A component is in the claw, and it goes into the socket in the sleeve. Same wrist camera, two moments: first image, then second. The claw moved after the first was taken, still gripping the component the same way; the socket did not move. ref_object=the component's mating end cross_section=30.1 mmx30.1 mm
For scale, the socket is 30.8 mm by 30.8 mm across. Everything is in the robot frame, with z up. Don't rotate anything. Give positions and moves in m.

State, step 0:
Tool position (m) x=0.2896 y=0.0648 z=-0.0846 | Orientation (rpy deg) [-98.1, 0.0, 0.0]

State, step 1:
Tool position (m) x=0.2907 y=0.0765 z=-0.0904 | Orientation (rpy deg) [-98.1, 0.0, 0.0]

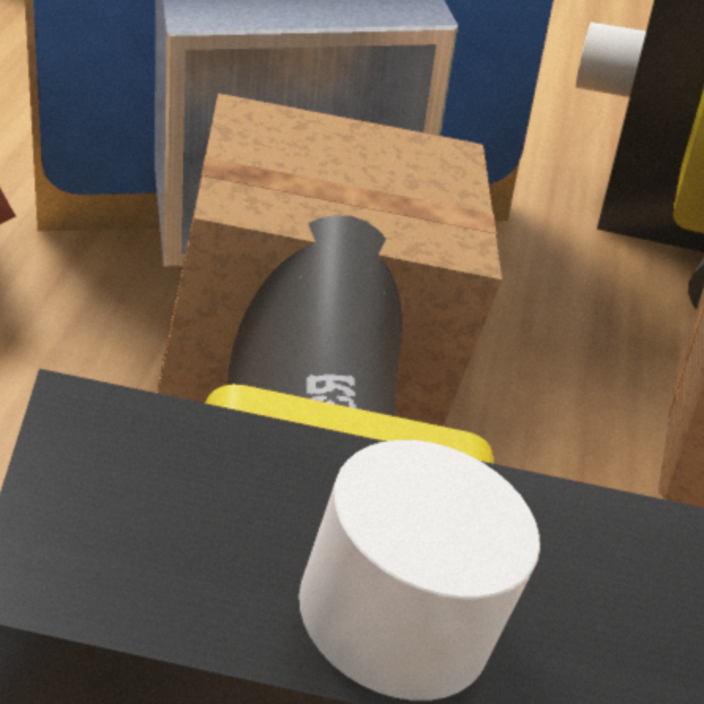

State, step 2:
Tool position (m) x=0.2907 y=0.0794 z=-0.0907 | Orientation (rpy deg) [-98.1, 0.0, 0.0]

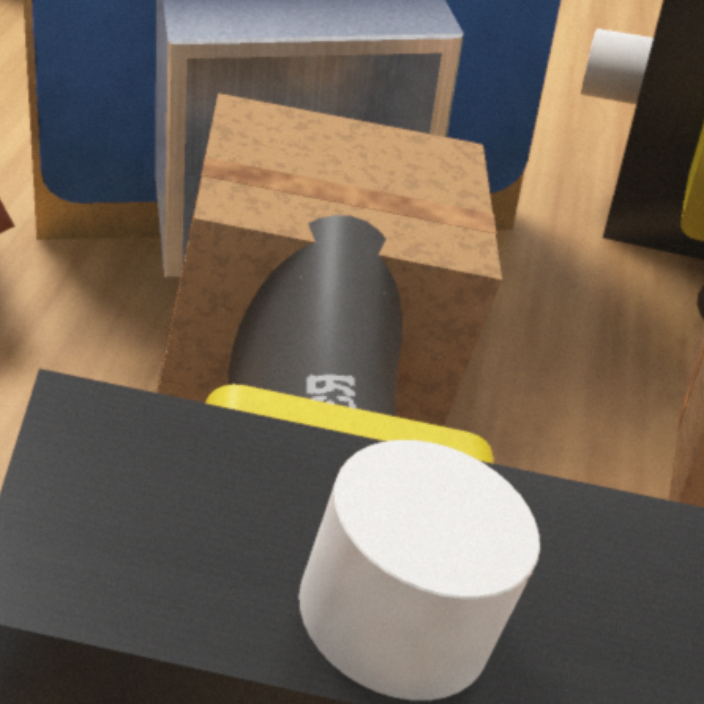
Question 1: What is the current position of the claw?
x=0.2907 y=0.0794 z=-0.0907
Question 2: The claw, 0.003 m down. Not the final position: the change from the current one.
x=0.0000 y=0.0000 z=-0.0030
